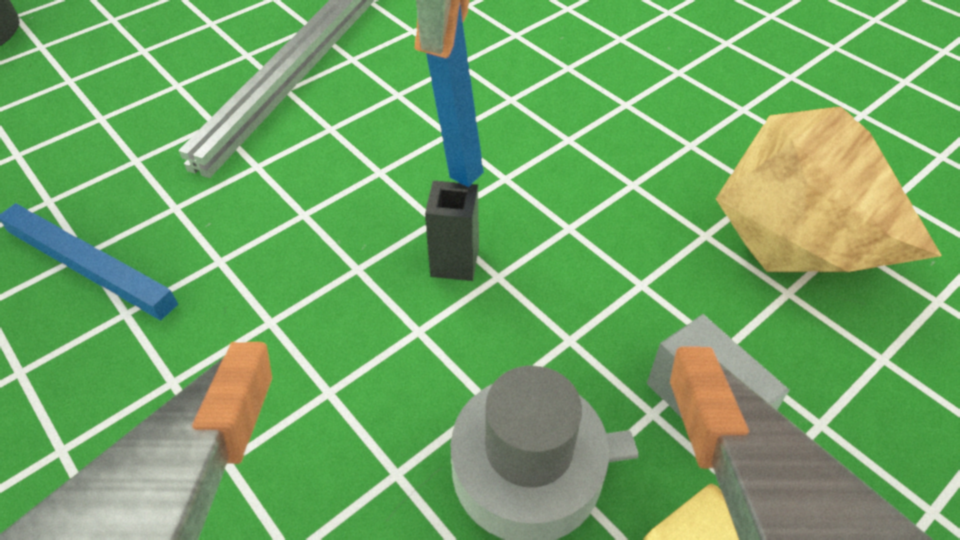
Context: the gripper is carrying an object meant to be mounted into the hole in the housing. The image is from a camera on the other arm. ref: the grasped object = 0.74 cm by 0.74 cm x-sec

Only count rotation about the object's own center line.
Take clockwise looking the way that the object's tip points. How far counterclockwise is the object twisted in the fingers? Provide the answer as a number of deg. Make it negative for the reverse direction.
-26
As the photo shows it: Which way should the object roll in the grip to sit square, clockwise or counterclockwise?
Counterclockwise
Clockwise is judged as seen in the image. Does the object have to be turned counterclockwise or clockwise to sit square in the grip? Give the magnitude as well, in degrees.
Counterclockwise, 26 degrees
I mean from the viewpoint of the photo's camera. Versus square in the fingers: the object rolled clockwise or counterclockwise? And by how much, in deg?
Clockwise, 26 degrees
